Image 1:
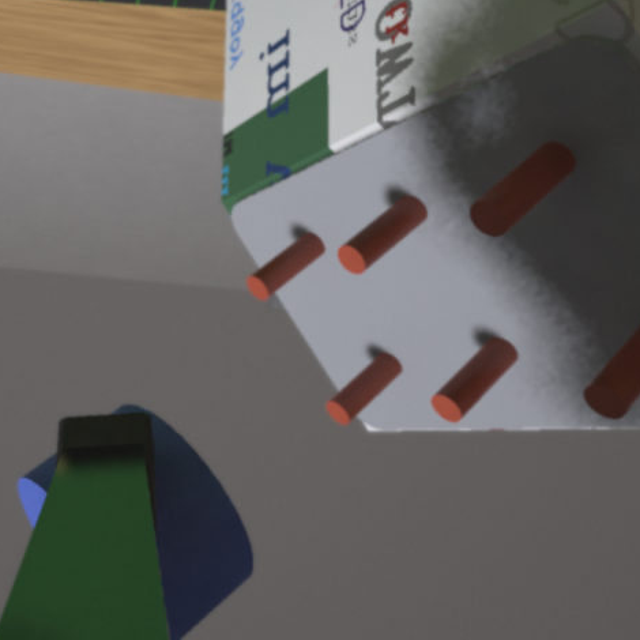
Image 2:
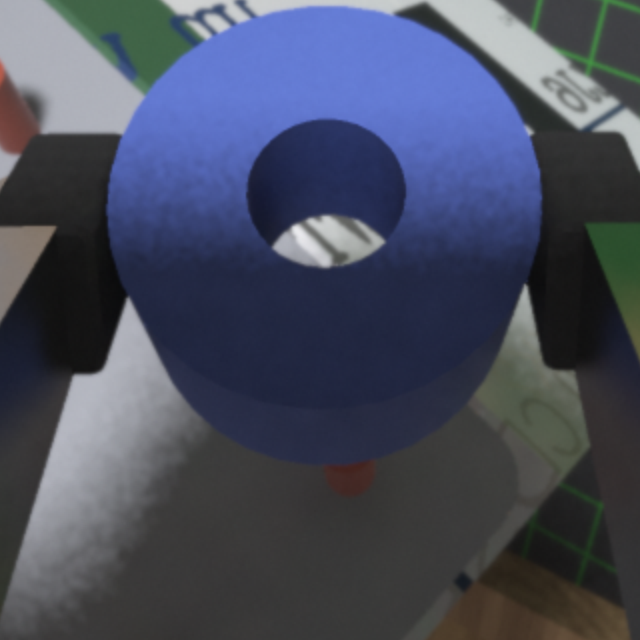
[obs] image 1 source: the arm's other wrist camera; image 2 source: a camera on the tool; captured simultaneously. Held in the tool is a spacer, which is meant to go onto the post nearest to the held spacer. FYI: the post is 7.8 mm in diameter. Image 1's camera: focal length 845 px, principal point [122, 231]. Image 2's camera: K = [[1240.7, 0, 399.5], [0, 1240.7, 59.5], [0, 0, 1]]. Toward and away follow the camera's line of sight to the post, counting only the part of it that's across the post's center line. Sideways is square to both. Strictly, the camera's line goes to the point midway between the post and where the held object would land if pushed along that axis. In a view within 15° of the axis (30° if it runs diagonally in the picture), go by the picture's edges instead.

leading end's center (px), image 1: [181, 490]
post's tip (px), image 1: [488, 218]
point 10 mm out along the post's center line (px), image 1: [457, 246]
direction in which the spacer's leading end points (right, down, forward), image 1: [0.77, -0.47, 0.43]
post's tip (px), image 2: [347, 444]
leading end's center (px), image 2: [330, 278]
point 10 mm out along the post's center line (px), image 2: [345, 431]
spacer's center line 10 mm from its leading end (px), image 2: [328, 233]
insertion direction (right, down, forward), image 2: [-0.02, 0.45, 0.89]
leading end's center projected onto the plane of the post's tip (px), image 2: [348, 445]
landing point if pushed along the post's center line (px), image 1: [489, 218]
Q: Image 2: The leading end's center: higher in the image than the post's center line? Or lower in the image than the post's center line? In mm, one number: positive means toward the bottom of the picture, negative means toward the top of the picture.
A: +0.2
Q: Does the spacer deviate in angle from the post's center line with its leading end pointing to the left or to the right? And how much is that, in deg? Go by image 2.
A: 0.9° left
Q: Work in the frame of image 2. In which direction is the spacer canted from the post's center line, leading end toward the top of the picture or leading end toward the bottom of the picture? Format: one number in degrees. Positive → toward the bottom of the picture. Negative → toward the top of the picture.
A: +2.3
